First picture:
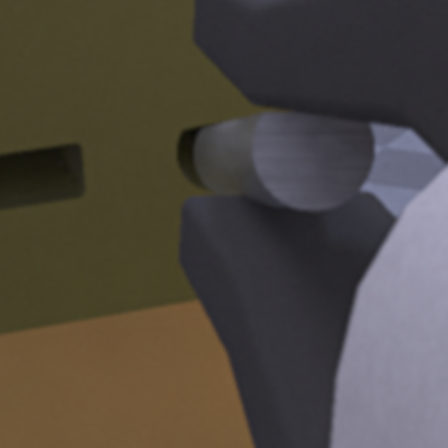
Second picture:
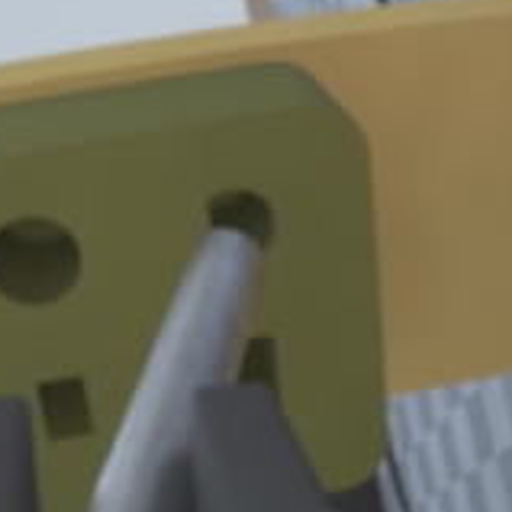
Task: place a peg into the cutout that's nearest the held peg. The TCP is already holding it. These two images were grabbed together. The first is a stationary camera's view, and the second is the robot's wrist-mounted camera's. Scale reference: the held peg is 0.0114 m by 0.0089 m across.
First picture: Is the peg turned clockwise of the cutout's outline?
Yes.
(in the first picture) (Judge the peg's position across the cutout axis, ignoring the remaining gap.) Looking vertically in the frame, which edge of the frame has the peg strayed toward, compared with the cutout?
The top edge
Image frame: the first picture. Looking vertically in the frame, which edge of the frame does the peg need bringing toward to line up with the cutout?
The bottom edge
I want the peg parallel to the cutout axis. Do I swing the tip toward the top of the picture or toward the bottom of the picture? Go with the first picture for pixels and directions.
Up
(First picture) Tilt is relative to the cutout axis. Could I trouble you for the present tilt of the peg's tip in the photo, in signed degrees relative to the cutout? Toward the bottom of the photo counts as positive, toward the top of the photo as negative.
+19°
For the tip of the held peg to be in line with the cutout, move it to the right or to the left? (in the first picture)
Right
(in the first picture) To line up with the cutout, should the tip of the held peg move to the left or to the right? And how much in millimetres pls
1 mm right
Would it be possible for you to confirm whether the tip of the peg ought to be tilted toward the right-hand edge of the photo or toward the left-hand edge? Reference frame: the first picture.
It ought to be tilted toward the left-hand edge.
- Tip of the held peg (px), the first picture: (239,154)
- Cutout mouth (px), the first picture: (220,148)
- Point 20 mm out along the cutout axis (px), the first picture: (264,199)
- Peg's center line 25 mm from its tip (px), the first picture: (261,152)
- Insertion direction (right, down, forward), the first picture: [-0.31, -0.25, 0.92]
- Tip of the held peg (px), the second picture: (225,265)
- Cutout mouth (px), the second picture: (235,228)
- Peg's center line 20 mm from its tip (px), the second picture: (192,358)
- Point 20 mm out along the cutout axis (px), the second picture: (257,285)
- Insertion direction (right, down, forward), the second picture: [-0.13, -0.39, 0.91]
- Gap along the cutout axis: 11 mm
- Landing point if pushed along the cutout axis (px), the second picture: (215,234)
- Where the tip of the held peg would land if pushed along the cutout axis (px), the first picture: (215,127)
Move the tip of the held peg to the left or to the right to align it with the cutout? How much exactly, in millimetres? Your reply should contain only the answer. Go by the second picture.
3 mm right
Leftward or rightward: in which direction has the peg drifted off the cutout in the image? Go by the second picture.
Leftward
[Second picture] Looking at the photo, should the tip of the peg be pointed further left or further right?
It should be pointed further left.
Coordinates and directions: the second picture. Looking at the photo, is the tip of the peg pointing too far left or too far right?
It's pointing too far right.
